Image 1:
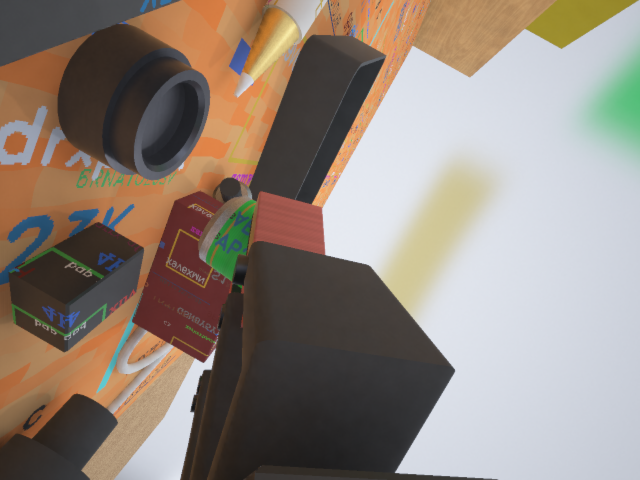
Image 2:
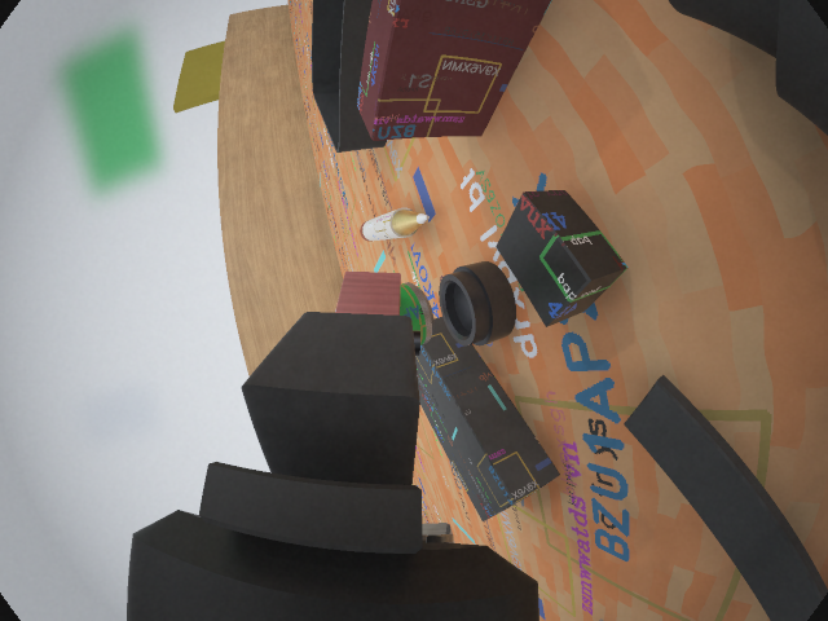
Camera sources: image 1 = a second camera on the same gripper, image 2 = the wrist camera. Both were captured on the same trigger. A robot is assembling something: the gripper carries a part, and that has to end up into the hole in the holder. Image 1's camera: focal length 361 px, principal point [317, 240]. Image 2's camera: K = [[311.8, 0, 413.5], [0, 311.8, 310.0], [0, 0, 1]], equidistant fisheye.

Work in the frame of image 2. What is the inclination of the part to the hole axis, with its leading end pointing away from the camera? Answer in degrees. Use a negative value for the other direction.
+5

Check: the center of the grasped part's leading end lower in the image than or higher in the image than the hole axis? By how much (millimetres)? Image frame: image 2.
3.3 mm higher

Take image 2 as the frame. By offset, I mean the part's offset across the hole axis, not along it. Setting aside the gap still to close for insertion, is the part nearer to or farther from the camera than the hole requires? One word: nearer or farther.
nearer

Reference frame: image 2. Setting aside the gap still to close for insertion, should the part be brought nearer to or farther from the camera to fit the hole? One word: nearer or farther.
farther

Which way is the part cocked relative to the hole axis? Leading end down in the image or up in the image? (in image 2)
up

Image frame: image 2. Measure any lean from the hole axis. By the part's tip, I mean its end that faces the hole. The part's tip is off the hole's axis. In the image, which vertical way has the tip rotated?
Up
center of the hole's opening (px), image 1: [175, 128]
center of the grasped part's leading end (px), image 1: [219, 223]
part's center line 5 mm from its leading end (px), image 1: [234, 234]
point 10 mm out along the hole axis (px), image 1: [209, 147]
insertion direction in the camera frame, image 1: [-0.87, -0.49, 0.01]
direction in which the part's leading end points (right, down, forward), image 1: [-0.82, -0.57, 0.04]
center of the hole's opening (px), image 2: [455, 310]
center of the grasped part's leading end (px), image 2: [420, 311]
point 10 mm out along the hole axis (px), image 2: [434, 316]
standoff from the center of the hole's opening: 20.6 mm
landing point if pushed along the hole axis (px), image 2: [472, 296]
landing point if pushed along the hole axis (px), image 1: [154, 186]
